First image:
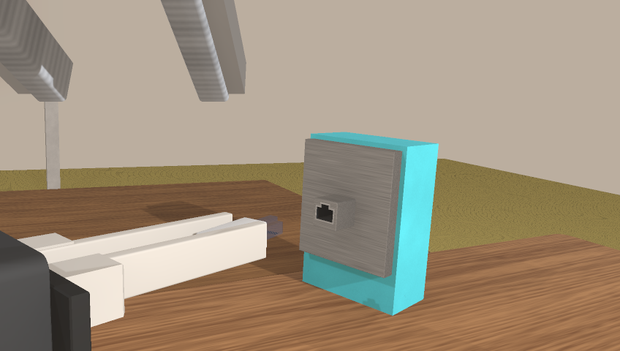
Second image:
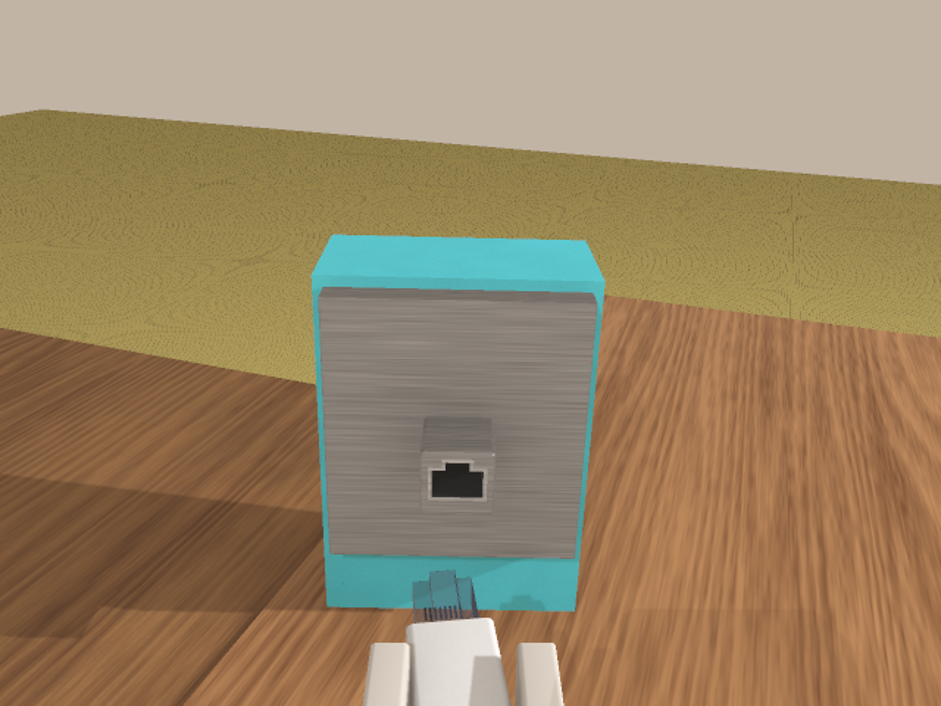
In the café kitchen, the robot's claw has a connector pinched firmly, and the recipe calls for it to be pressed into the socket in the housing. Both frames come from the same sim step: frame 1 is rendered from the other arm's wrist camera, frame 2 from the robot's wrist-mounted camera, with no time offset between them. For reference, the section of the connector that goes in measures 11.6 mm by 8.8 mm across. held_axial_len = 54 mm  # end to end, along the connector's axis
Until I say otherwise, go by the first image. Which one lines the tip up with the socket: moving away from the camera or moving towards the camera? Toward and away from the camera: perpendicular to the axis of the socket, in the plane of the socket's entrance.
Towards
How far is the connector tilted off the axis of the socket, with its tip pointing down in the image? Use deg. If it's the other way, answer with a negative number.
-5
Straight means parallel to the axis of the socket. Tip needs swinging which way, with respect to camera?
Toward the camera.
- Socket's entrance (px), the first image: (324, 214)
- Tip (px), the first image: (274, 225)
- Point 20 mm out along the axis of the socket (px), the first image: (301, 219)
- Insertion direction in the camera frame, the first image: [0.66, -0.09, 0.74]
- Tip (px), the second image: (441, 591)
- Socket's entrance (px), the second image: (457, 484)
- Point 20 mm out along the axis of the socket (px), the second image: (456, 533)
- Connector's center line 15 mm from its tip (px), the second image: (449, 647)
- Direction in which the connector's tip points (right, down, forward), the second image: [-0.12, -0.43, 0.90]
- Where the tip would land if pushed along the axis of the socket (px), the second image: (445, 487)
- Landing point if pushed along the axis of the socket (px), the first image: (320, 214)
